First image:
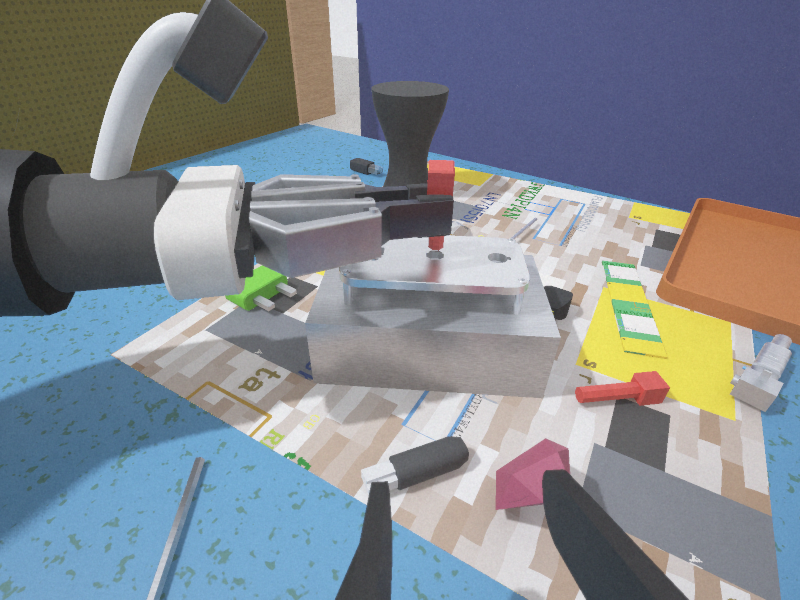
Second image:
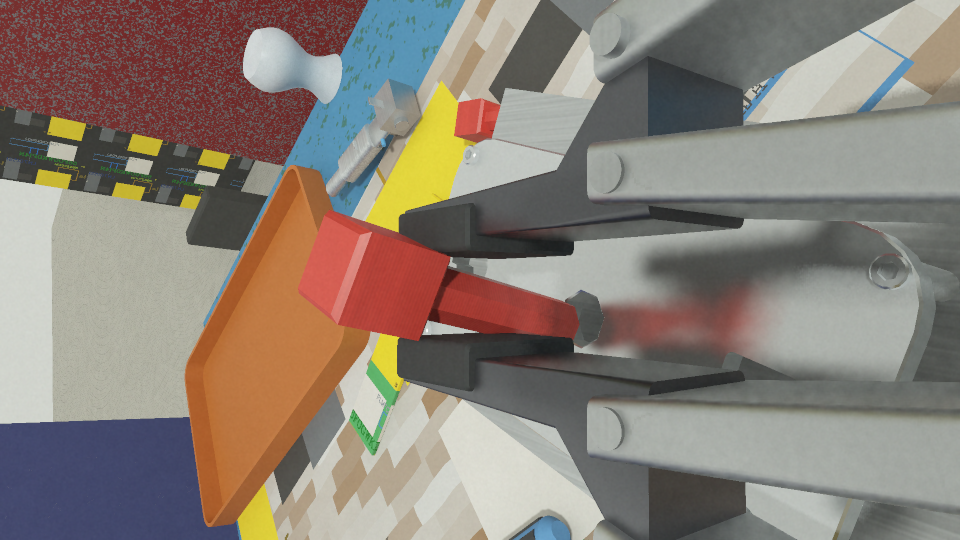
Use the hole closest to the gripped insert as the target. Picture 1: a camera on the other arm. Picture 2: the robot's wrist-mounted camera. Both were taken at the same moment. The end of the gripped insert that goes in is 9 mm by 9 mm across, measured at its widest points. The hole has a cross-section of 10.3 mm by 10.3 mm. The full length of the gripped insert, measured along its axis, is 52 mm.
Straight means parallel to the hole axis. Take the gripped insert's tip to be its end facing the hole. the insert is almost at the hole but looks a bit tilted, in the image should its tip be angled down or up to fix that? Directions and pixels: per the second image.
its tip should be angled up.
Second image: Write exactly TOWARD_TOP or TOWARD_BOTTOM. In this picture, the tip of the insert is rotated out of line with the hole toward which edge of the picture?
TOWARD_BOTTOM
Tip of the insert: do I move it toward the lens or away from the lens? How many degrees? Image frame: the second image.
Toward the lens, 2°
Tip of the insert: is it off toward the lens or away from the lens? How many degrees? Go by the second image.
Away from the lens, 2°
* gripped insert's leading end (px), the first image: [435, 245]
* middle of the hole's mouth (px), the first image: [435, 254]
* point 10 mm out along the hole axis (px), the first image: [436, 240]
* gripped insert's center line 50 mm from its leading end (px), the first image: [441, 168]
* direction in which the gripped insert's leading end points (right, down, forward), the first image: [0.00, 0.73, 0.69]
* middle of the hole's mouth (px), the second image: [581, 318]
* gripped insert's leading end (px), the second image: [559, 325]
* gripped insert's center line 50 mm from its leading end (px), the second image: [338, 265]
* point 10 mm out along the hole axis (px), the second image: [546, 315]
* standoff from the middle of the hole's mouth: 6 mm
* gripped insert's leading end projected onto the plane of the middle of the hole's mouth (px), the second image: [578, 326]
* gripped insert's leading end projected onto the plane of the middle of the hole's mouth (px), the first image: [435, 253]
